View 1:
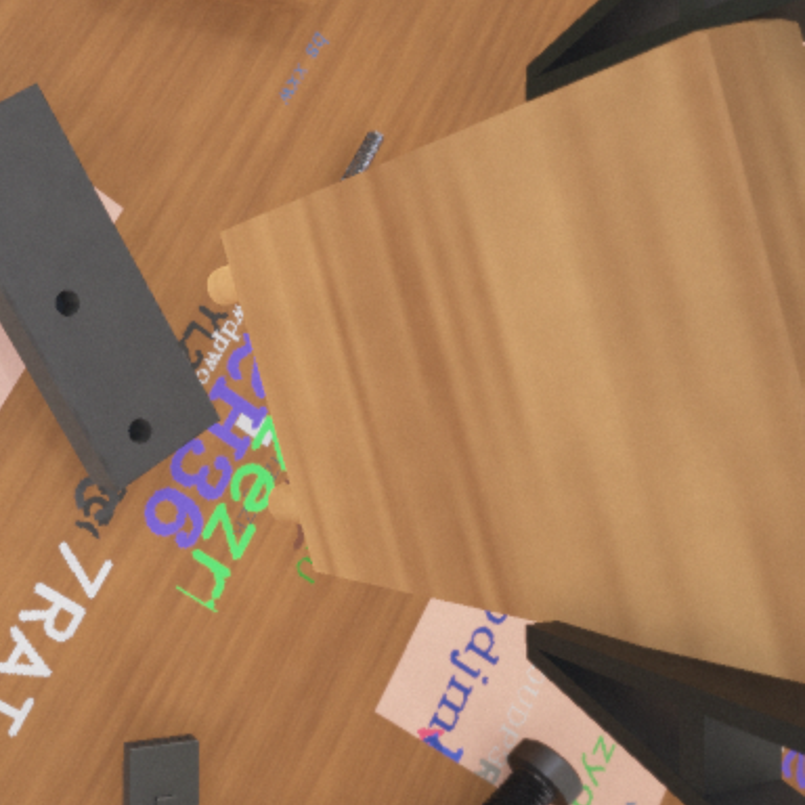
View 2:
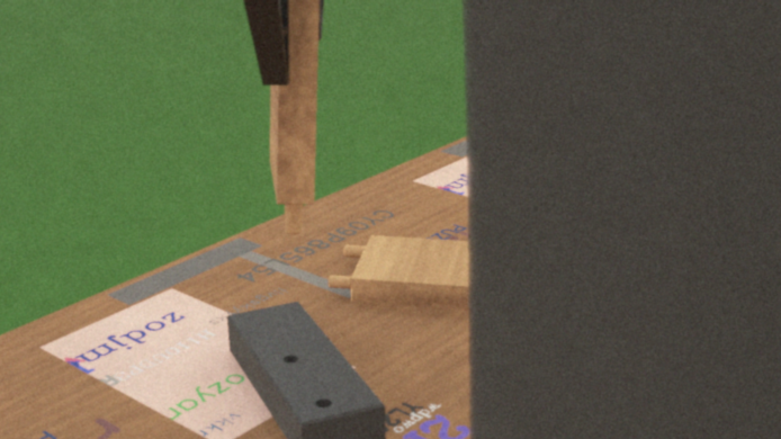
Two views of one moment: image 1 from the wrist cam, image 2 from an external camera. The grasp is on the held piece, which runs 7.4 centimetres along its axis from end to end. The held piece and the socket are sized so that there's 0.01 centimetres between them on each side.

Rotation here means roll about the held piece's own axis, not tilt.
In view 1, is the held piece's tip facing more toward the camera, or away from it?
away
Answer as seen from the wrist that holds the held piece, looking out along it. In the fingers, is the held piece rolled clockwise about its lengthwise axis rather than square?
no
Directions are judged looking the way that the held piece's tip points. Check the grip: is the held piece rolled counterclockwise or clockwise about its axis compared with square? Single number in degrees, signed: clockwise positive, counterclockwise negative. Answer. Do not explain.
-15
